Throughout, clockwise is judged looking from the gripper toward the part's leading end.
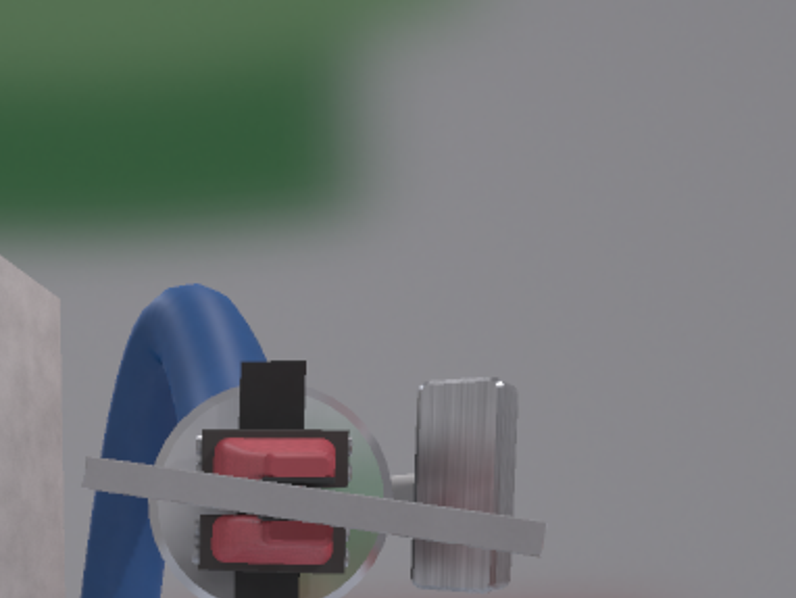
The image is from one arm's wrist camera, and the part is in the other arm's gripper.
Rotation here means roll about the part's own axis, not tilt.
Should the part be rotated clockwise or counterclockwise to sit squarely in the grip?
clockwise
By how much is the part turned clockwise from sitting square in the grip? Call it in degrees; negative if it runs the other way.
-8
